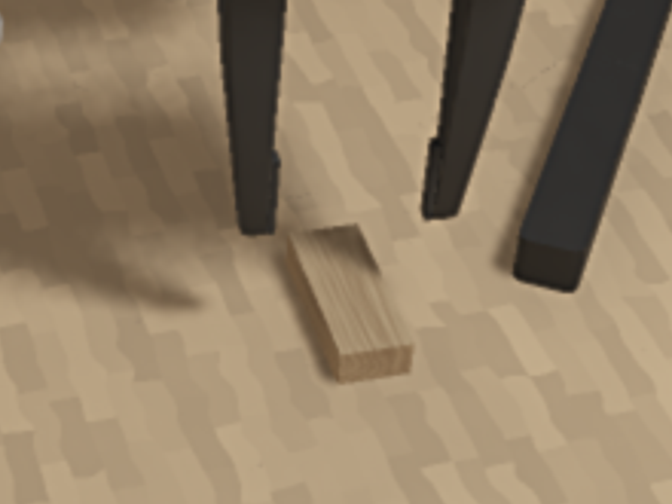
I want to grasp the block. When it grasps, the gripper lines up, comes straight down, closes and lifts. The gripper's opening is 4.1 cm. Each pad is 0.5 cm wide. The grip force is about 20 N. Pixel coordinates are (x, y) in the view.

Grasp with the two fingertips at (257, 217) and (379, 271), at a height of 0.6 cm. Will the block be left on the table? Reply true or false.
true
